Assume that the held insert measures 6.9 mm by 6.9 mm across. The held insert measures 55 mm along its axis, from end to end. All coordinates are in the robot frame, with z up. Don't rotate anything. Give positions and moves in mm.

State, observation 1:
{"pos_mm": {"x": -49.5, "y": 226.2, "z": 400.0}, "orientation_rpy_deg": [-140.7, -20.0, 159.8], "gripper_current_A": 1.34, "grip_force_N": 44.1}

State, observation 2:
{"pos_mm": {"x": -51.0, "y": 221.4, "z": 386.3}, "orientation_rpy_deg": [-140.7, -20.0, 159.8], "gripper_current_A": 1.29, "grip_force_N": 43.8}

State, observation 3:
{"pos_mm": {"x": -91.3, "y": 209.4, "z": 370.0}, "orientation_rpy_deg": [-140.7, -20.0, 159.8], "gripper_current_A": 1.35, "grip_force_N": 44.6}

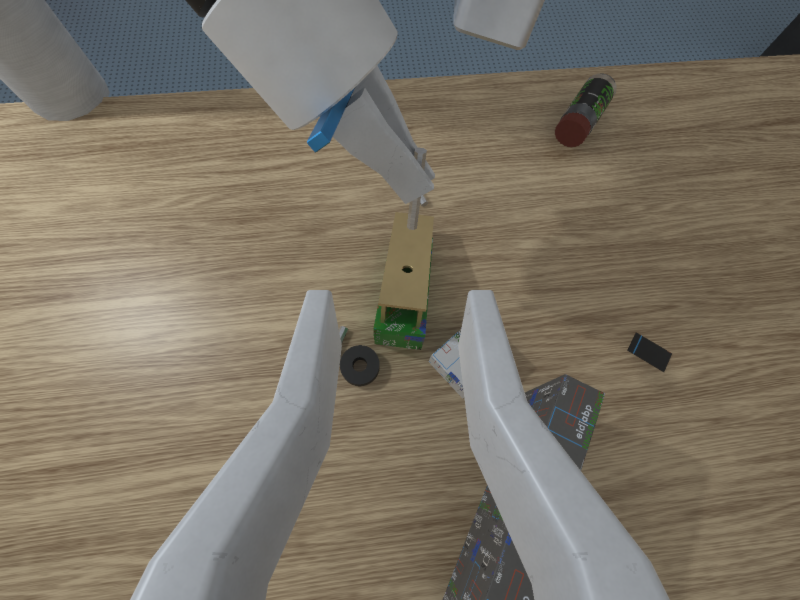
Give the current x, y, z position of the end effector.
{"x": -91.3, "y": 209.4, "z": 370.0}
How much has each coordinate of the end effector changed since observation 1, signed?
{"x": -41.8, "y": -16.8, "z": -30.0}
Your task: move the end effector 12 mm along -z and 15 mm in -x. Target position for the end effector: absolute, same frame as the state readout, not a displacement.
{"x": -106.3, "y": 209.4, "z": 358.0}
